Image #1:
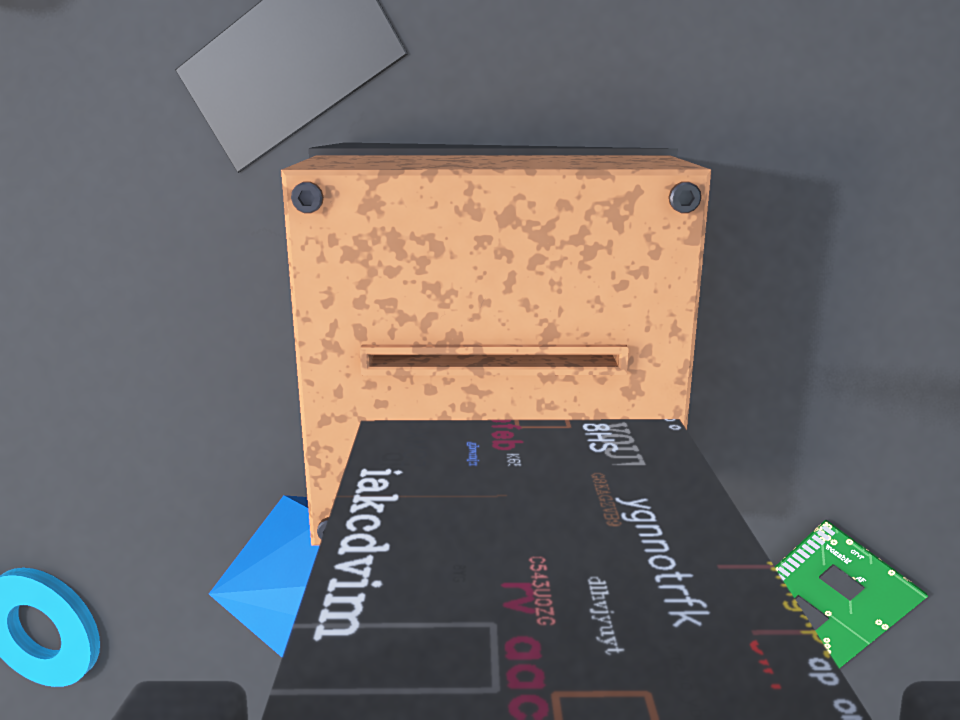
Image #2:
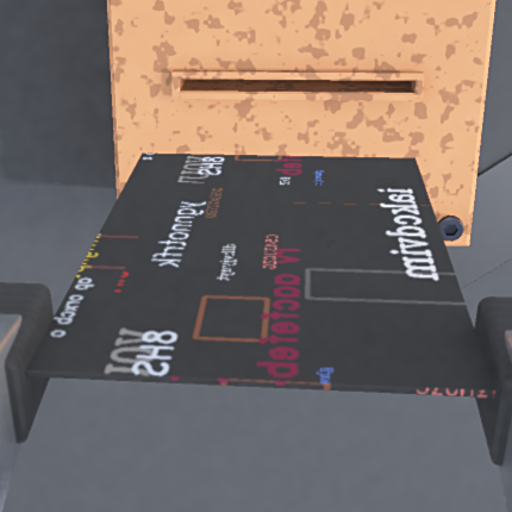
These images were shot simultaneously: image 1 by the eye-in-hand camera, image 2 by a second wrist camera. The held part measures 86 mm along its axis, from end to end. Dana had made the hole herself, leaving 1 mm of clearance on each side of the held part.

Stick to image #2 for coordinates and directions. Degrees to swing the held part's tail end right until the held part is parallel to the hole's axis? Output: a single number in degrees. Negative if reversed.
+1
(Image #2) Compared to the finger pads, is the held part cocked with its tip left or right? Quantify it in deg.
Right, 1 degree
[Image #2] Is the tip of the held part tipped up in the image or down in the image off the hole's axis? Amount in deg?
0 degrees
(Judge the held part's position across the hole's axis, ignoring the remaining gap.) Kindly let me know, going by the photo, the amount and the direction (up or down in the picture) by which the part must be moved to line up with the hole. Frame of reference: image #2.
Up, 4.2 mm
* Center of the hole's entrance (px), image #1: (494, 361)
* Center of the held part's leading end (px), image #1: (520, 421)
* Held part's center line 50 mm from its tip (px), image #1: (548, 601)
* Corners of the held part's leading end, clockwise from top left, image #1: (369, 419), (671, 418), (670, 423), (369, 424)
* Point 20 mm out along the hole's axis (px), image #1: (495, 394)
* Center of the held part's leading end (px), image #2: (276, 157)
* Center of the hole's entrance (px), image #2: (296, 86)
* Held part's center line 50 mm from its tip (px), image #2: (266, 258)
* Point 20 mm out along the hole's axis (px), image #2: (295, 107)
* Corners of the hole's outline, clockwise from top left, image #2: (179, 79), (416, 81), (415, 93), (179, 91)
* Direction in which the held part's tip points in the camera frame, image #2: [0.11, -0.39, 0.91]
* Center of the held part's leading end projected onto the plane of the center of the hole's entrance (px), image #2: (280, 103)
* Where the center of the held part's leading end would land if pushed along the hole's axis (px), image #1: (510, 343)
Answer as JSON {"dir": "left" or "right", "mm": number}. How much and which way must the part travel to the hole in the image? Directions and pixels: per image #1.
{"dir": "left", "mm": 4.1}
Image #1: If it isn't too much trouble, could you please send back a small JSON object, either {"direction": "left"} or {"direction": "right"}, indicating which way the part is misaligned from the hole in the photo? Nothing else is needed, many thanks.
{"direction": "right"}
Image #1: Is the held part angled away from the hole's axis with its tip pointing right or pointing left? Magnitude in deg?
Left, 1 degree
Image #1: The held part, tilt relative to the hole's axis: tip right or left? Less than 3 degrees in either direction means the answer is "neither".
neither
